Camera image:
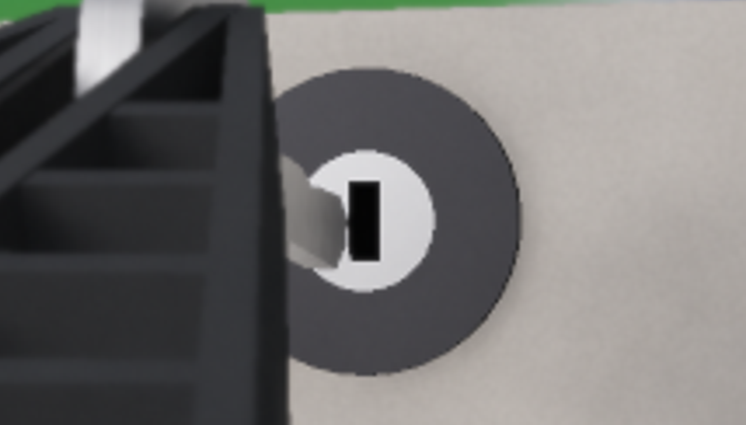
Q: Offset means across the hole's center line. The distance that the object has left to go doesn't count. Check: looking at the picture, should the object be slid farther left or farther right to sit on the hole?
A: Farther left
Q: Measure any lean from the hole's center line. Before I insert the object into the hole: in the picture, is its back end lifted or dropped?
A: Lifted
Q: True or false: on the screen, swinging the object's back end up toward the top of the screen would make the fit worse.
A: True
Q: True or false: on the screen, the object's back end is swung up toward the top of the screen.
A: True
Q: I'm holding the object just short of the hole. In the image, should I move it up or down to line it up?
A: up
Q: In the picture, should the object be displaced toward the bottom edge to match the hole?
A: No
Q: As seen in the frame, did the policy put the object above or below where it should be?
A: Below
